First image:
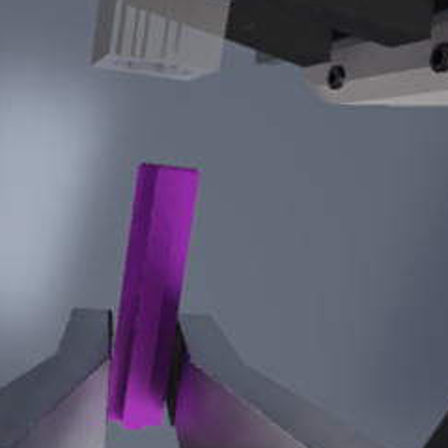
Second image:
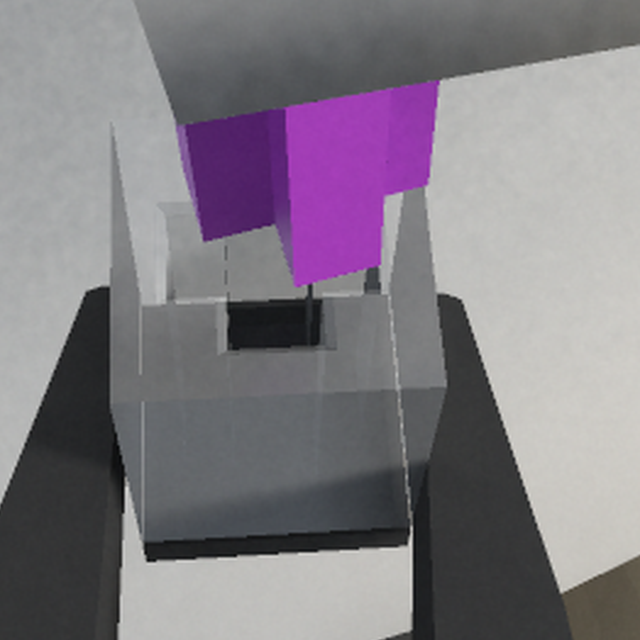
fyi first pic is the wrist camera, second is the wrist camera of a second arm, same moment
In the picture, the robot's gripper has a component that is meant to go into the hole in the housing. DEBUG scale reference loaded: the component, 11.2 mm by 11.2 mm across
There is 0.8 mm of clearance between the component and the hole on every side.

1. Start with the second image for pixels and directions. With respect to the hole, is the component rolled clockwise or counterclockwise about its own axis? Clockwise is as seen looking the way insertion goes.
counterclockwise
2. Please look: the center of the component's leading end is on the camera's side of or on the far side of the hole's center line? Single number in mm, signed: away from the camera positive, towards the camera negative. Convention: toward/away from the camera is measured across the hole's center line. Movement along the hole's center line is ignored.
-5
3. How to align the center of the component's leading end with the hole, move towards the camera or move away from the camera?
away
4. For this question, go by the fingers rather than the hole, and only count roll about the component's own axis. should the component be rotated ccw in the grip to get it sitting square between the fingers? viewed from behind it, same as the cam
no
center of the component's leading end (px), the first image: (169, 165)
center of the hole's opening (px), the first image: (151, 68)
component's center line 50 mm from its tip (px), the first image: (132, 420)
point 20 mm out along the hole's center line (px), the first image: (135, 180)
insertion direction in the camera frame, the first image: [0.12, -0.97, -0.20]
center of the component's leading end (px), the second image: (305, 184)
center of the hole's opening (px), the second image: (272, 247)
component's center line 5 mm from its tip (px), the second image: (303, 130)
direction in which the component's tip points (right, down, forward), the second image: [-0.02, 0.50, 0.87]
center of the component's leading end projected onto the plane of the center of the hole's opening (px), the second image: (300, 330)
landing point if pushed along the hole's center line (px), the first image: (183, 71)
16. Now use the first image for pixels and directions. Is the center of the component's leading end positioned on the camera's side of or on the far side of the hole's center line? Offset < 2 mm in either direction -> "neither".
neither
